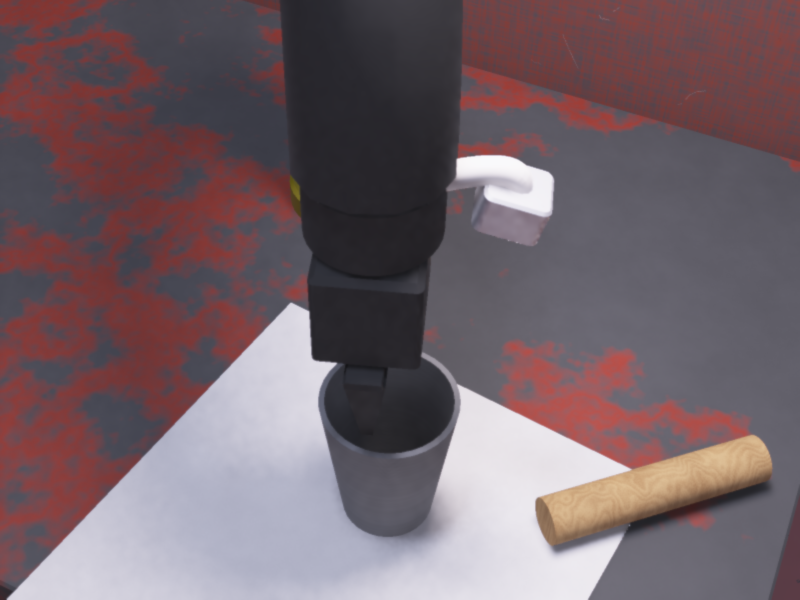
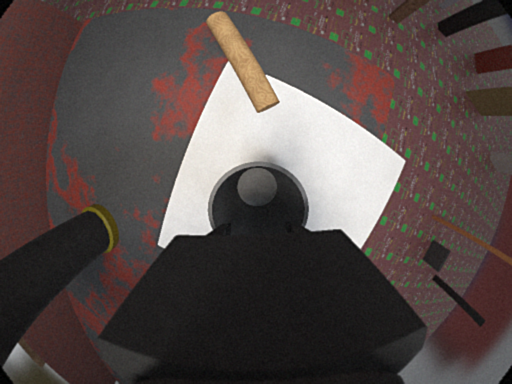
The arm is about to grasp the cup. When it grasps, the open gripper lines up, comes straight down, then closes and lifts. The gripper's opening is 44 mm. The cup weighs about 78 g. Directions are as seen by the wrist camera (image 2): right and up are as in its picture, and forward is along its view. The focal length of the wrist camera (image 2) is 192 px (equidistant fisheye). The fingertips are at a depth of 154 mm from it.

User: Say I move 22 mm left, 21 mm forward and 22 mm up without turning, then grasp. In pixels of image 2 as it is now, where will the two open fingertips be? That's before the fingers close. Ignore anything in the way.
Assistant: (210, 198) and (257, 196)

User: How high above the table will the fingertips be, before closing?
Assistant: 78 mm

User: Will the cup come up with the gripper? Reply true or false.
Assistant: true
